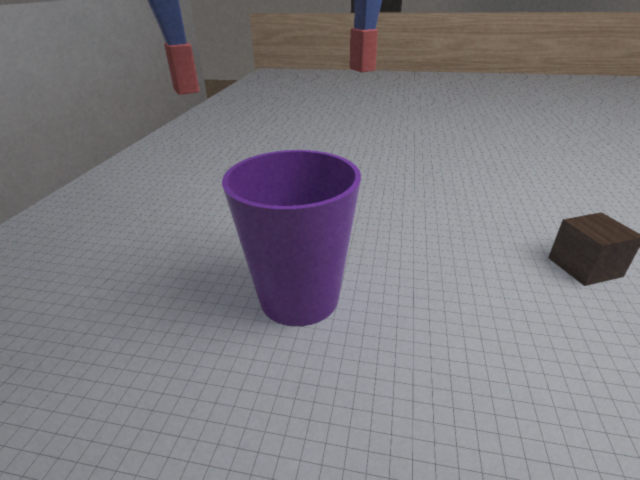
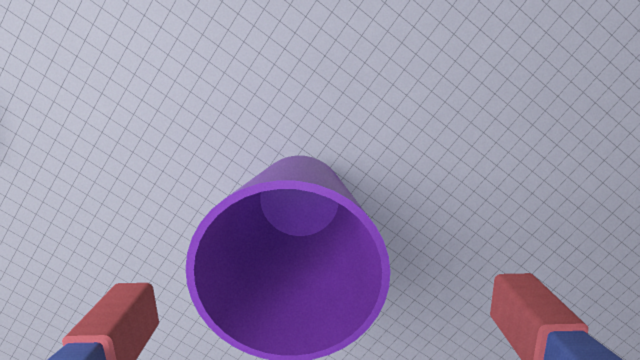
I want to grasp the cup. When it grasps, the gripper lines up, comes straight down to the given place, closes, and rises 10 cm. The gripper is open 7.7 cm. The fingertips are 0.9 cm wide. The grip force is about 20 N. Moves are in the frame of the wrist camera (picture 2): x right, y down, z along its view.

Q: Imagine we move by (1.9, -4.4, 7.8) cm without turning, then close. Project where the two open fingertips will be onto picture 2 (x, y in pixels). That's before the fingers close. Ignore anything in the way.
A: (278, 145) and (452, 140)

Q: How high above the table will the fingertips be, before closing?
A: 8.1 cm

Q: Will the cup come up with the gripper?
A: No

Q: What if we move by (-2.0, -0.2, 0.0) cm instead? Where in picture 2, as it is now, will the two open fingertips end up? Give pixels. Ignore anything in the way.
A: (68, 295) and (402, 287)

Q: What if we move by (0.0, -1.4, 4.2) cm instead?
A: (211, 222) and (434, 217)
